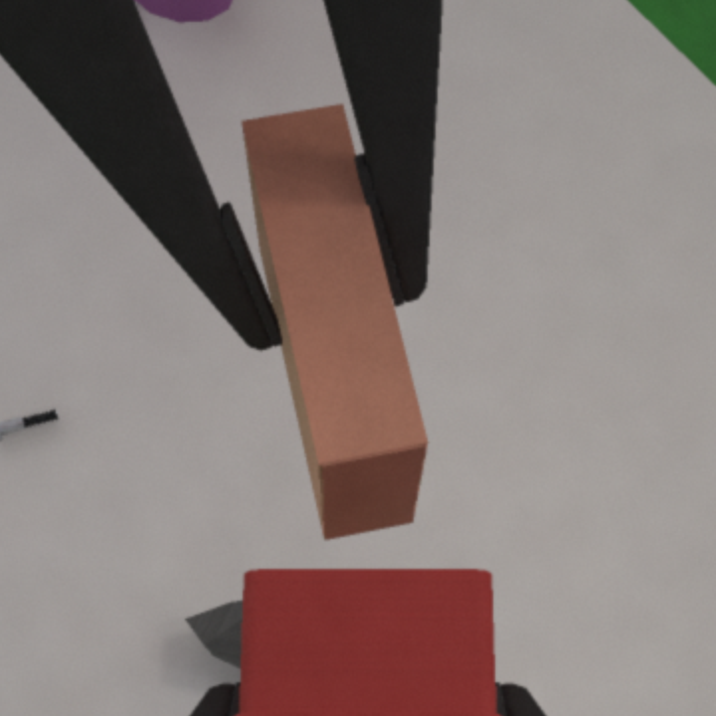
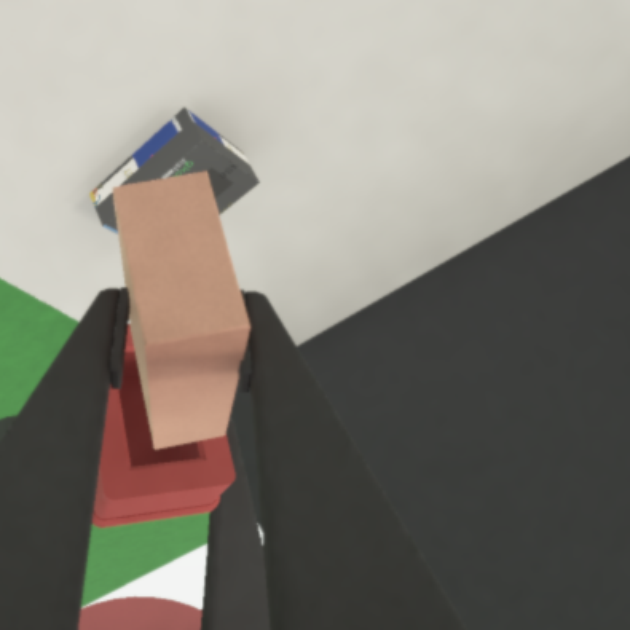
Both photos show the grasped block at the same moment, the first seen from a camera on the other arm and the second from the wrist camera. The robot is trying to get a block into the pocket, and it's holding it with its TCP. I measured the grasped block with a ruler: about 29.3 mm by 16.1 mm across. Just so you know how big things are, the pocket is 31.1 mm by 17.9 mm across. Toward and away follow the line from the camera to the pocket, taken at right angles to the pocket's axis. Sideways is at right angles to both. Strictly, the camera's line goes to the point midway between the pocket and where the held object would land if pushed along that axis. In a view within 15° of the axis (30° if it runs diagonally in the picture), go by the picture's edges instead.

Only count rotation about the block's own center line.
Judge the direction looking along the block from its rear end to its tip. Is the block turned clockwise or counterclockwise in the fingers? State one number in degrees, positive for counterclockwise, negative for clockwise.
+13
